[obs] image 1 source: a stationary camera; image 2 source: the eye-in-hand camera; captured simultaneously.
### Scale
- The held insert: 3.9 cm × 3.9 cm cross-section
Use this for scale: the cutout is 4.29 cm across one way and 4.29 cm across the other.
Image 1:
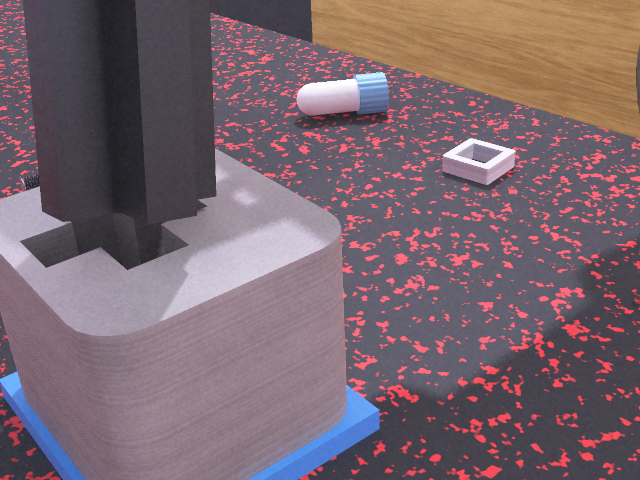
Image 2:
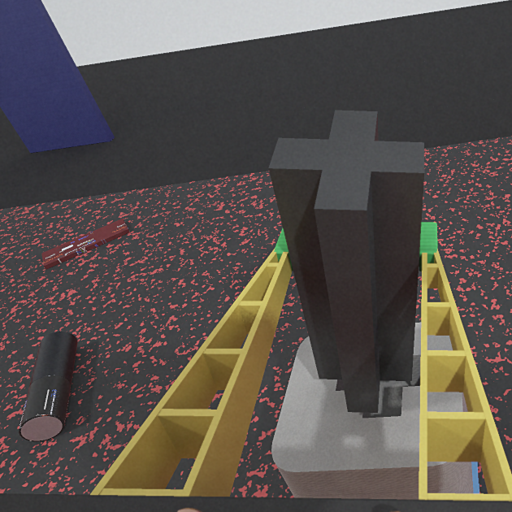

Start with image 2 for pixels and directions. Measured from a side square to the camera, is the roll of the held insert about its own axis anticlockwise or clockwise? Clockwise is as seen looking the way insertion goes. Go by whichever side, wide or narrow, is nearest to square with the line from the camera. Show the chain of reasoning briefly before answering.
Across its leading end, its midline runs from (321,365) to (412,367)
Square to the camera, that would run from (320,372) to (411,360)
So it's rolled about 9° clockwise
Answer: Clockwise

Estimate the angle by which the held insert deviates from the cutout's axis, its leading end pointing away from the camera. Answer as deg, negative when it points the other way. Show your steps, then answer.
If it were straight, the held insert would be seen about 39° from end-on
It's seen about 26° from end-on
Its top leans 39 - 26 = 13° nearer to the camera, so its leading end points further from the camera
Answer: 13

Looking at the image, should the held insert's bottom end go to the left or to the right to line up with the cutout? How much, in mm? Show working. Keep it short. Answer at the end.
Leading end at (366,366), cutout at (385,372)
Gap along the axis ≈ 7.4 mm
Pushed straight in, it lands at (369,377)
Its miss has a component of 16.6 px to the left
Scale that way ≈ 2.31 px/mm
Offset = 16.6 / 2.31 = 7.2 mm
Answer: 7.2 mm right

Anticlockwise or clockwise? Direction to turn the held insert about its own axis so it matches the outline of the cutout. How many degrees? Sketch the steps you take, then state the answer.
Across its leading end, its midline runs from (321,365) to (412,367)
Matched to the cutout, that would run from (321,365) to (412,367)
So it's rolled about 0°
Answer: 0°
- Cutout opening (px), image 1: (116,223)
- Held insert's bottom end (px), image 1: (132,203)
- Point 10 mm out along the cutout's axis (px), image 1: (109,186)
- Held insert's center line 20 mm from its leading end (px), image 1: (127,119)
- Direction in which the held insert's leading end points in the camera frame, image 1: [0.00, 0.96, 0.27]
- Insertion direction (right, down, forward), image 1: [0.04, 0.86, 0.50]
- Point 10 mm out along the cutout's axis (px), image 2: (381,357)
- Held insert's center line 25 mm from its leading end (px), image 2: (364,337)
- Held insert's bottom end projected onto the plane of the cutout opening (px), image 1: (137,230)

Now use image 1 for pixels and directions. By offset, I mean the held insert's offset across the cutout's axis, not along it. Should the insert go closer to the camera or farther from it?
Farther
